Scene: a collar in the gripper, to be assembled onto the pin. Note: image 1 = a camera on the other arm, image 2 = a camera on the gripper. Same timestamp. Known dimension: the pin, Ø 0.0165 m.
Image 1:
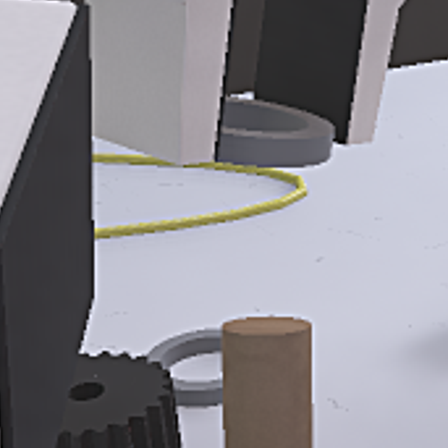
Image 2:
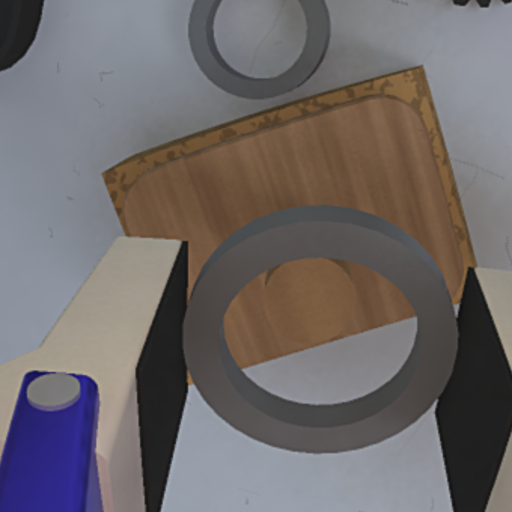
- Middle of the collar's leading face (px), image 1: [234, 143]
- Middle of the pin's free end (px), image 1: [266, 325]
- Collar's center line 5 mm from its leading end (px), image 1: [237, 116]
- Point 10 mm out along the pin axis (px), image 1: [265, 271]
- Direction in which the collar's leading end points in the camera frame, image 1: [-0.15, 0.94, 0.30]
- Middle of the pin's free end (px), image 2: [309, 300]
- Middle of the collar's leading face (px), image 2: [320, 327]
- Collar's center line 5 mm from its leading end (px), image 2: [320, 348]
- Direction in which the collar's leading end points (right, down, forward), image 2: [-0.01, -0.59, 0.80]
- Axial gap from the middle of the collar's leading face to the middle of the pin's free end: 32.9 mm
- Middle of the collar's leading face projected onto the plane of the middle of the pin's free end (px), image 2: [315, 262]
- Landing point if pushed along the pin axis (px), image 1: [238, 320]

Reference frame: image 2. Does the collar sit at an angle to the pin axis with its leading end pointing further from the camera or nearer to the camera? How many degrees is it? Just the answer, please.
11° nearer

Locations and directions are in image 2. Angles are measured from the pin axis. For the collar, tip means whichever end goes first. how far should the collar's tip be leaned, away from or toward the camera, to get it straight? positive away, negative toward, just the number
+11°

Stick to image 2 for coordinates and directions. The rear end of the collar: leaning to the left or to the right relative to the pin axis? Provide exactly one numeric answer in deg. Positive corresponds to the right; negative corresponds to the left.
-2

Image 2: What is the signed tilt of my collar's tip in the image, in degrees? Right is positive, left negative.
2°

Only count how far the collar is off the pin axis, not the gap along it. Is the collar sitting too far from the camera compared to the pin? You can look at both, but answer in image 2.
No

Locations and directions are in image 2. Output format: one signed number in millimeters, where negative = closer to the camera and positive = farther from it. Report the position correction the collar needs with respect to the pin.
7.0

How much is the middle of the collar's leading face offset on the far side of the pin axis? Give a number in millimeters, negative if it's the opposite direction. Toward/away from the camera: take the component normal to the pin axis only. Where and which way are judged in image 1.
4.9

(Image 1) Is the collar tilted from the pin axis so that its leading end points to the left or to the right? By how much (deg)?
8° left
